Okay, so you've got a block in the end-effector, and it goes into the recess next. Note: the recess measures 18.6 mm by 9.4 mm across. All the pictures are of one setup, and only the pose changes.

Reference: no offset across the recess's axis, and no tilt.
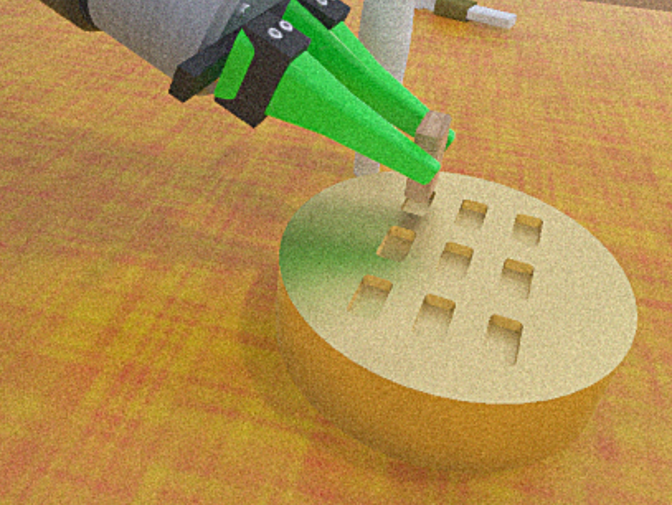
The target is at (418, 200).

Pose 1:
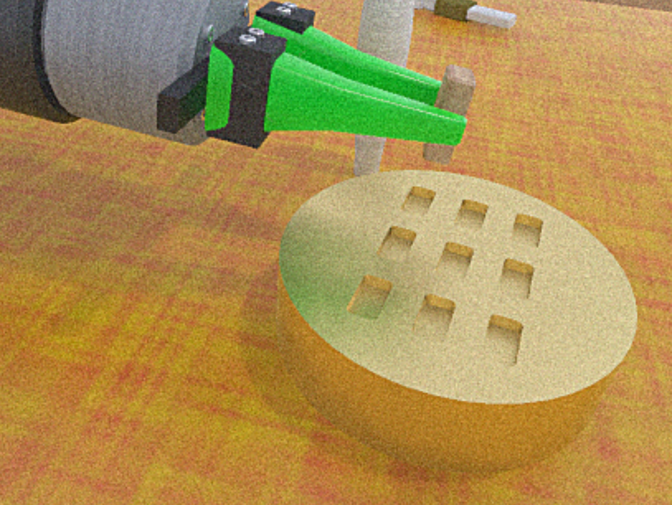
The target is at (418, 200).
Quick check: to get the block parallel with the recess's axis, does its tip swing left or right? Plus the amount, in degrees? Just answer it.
right, 5.9 deg

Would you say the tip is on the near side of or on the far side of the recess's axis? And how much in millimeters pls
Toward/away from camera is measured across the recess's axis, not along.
near side, 11.0 mm

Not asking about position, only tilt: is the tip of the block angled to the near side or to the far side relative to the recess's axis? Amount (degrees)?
near side, 8.2 deg

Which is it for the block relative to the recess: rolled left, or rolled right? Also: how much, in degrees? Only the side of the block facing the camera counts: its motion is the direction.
right, 11.1 deg

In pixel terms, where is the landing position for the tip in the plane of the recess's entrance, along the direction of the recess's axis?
(421, 218)

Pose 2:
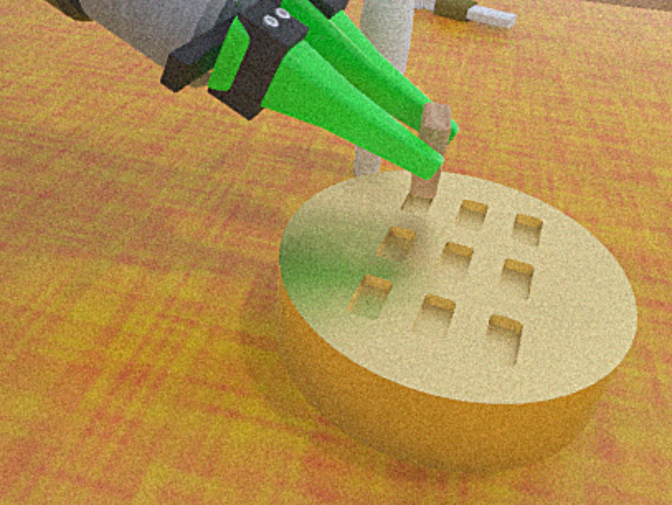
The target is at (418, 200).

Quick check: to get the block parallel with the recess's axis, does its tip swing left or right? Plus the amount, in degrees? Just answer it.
0.0 deg

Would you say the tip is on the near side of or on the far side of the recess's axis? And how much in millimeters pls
near side, 5.3 mm

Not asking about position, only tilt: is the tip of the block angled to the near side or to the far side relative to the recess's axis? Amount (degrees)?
0.0 deg

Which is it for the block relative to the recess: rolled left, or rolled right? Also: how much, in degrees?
right, 12.8 deg

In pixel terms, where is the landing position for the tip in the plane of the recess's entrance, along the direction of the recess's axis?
(418, 208)

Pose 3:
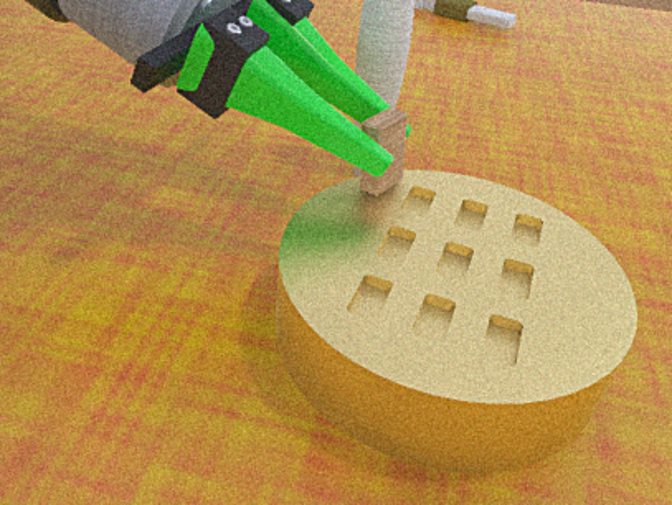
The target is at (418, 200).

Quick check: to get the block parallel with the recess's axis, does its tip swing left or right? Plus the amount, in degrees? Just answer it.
left, 5.6 deg

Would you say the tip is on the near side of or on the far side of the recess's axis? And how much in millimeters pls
far side, 5.6 mm

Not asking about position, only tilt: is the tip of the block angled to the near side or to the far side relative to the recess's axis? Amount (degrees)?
near side, 3.1 deg

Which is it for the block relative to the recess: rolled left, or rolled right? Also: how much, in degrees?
left, 17.0 deg

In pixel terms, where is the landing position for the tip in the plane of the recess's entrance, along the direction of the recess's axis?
(381, 185)

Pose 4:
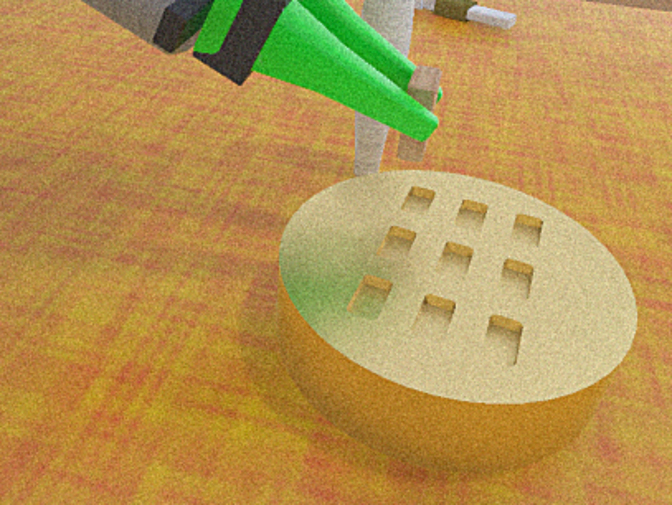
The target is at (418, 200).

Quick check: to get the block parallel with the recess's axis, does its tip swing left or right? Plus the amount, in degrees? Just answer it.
0.0 deg

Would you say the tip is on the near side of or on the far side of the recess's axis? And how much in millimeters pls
near side, 1.5 mm

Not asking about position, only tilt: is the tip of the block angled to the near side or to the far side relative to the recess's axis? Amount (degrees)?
0.0 deg

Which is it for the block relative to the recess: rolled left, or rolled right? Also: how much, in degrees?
right, 5.9 deg

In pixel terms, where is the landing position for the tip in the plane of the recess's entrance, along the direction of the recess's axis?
(403, 199)

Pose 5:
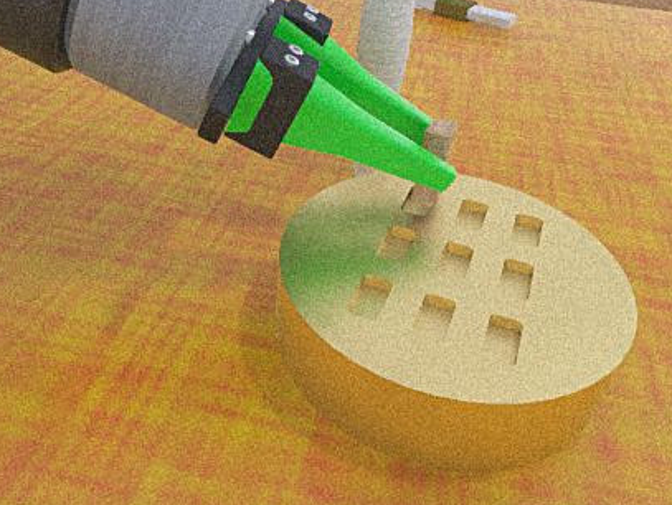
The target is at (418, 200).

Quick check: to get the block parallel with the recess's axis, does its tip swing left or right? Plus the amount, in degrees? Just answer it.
right, 0.9 deg

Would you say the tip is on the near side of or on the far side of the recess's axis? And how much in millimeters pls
near side, 0.2 mm

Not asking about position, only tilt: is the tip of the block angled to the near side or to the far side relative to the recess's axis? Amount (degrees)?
near side, 9.6 deg

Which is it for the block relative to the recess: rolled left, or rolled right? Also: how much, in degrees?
right, 1.1 deg

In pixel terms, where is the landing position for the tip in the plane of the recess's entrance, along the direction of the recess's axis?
(425, 201)
